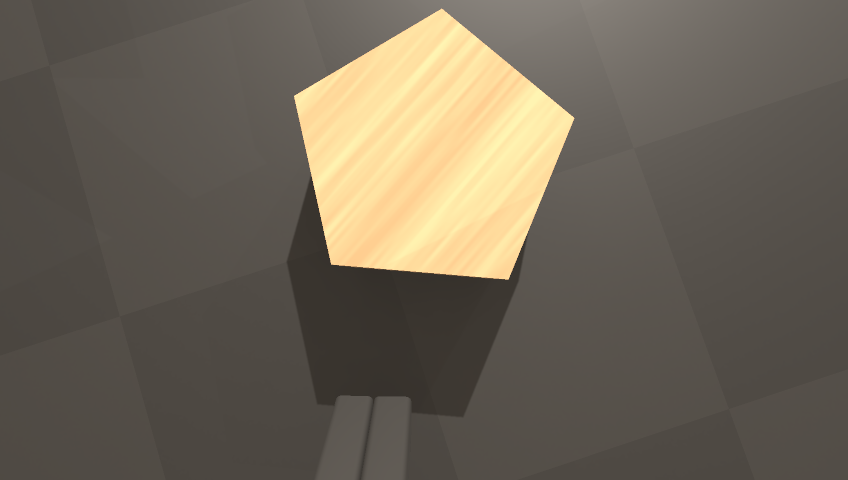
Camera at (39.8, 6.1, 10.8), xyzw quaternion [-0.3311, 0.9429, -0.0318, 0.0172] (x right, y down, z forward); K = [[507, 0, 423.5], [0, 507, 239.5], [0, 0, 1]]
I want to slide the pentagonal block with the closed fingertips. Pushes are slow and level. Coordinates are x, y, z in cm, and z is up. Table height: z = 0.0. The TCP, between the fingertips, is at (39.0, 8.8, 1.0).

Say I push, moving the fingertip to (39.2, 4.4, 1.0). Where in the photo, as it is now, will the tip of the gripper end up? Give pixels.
(511, 224)

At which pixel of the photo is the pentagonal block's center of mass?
(429, 166)

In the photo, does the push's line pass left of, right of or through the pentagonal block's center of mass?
Right of it

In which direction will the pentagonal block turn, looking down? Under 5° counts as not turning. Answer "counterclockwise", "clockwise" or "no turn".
counterclockwise
